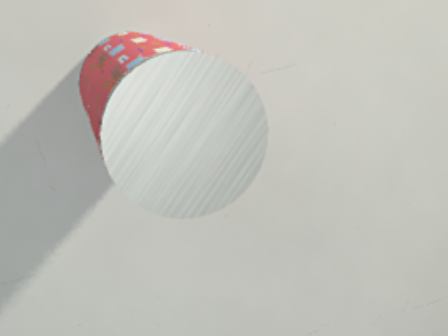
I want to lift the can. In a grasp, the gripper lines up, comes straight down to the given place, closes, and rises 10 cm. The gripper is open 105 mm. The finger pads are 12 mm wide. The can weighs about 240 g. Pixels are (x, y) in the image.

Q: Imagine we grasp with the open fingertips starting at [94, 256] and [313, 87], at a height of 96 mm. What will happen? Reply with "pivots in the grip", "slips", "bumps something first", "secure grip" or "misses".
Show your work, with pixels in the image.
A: Way in: clear.
The fingers overlap it by 38 mm from their tips.
They meet a corner or a slope.
That's too steep for friction to hold.
Answer: slips
